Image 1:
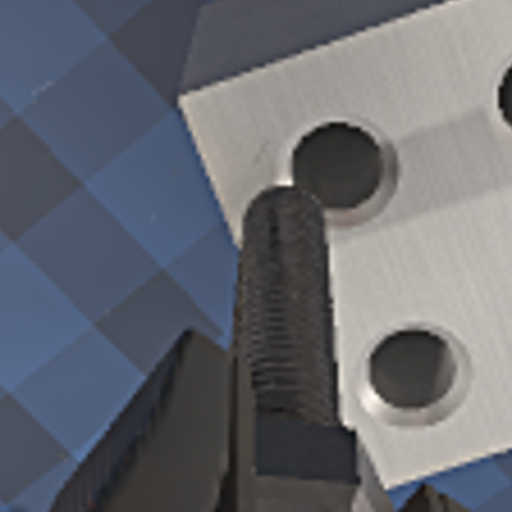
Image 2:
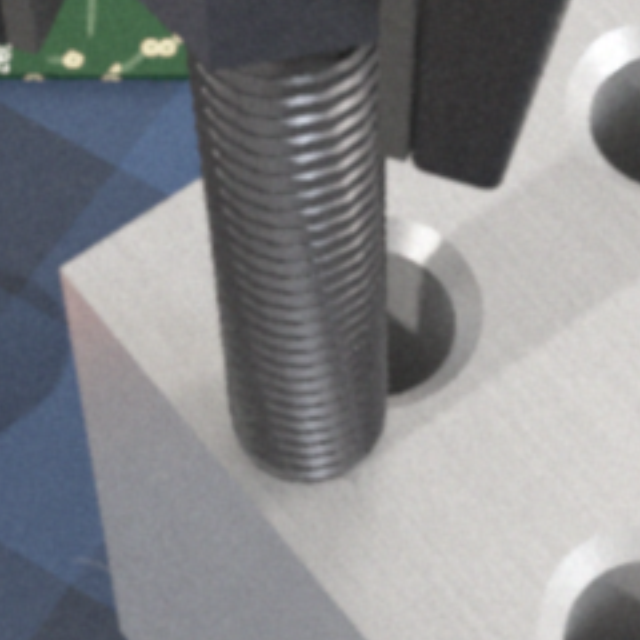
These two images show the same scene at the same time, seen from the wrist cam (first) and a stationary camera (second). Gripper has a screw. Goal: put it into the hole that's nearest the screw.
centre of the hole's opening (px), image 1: (337, 171)
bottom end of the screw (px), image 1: (284, 222)
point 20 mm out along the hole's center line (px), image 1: (348, 221)
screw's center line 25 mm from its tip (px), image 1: (283, 301)
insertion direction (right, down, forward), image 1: [-0.02, -0.26, 0.97]
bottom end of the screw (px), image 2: (308, 414)
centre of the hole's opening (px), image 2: (371, 310)
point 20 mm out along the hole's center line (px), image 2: (375, 173)
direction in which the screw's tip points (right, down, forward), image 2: [0.01, 0.46, 0.89]
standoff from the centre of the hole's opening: 0.4 mm
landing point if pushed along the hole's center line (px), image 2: (308, 417)
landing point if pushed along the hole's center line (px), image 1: (284, 221)
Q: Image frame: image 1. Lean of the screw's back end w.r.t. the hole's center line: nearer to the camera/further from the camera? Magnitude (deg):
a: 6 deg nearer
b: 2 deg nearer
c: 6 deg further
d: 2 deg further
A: d
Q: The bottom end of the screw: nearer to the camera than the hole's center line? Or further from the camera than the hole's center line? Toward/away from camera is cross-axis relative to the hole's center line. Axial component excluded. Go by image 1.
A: further
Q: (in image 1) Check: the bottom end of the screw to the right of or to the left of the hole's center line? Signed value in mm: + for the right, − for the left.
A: -8.3
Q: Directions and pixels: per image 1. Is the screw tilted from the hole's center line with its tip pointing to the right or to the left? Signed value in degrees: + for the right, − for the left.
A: 2
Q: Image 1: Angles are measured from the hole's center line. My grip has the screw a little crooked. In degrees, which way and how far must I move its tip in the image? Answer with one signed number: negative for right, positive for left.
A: 2°
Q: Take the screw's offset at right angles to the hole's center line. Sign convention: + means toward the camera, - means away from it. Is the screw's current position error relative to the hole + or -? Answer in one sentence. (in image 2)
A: The error is +.
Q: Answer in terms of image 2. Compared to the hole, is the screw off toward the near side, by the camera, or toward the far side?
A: Toward the near side, 9.2 mm.
